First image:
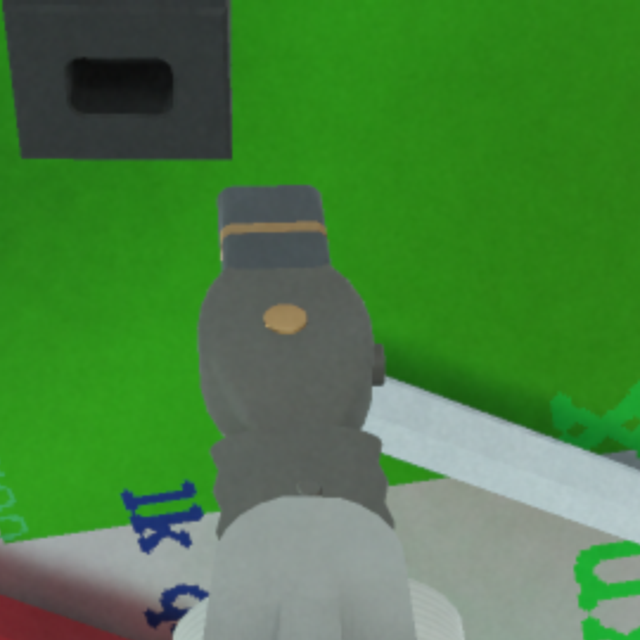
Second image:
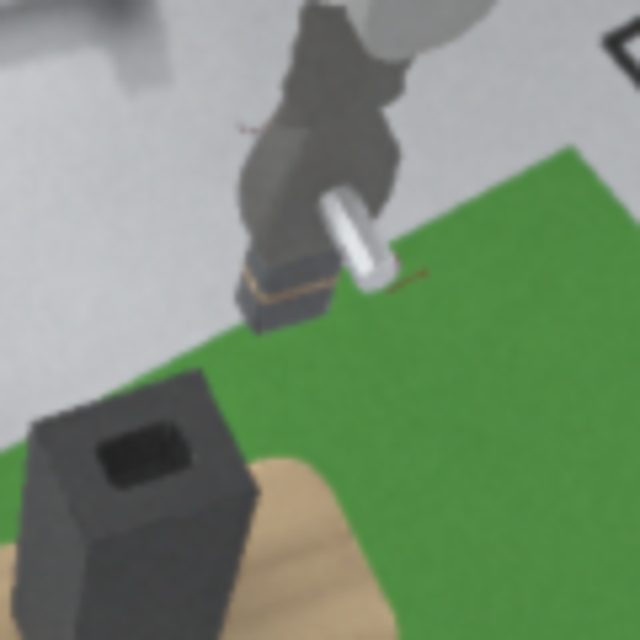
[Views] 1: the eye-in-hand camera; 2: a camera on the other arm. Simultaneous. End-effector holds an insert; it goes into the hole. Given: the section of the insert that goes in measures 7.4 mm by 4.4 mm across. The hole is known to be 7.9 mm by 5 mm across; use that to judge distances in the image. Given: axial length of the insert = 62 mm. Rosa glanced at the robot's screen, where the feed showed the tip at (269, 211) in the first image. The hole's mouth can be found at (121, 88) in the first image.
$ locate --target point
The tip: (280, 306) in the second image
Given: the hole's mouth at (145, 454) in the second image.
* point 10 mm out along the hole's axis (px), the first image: (117, 166)
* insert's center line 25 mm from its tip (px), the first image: (295, 436)
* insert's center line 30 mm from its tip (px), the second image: (349, 67)
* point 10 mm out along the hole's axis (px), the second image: (155, 397)
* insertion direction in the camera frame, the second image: [-0.04, 0.44, 0.90]
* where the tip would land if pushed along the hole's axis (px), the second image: (255, 406)
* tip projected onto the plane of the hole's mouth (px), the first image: (266, 77)
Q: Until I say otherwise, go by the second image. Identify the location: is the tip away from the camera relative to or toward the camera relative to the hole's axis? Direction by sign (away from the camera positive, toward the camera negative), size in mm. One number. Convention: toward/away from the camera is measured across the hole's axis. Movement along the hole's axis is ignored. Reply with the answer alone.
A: 7.1
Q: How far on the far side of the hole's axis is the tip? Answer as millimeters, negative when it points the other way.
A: 7.1
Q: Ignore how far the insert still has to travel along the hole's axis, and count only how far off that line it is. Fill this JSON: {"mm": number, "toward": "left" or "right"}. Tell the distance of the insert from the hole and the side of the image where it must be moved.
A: {"mm": 8.5, "toward": "left"}
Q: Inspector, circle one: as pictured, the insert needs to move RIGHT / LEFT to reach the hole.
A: Left
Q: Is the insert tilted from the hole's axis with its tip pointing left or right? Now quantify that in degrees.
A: left, 1.1°
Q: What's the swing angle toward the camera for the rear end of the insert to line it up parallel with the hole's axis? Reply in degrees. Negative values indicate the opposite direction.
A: 3.7
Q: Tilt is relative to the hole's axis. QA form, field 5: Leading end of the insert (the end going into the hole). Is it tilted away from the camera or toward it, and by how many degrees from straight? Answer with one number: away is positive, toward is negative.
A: -3.7°
